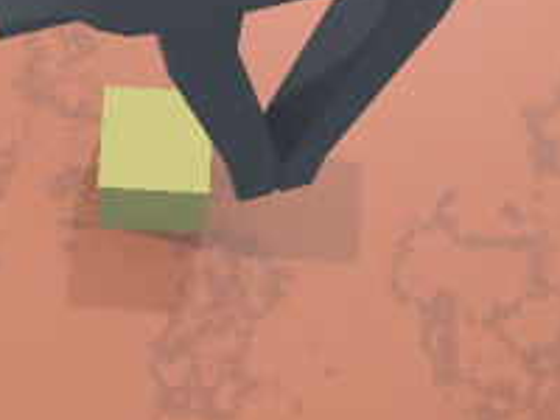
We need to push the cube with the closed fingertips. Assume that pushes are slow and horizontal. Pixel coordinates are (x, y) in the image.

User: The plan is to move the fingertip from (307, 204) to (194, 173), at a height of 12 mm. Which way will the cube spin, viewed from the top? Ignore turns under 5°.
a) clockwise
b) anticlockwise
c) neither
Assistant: c
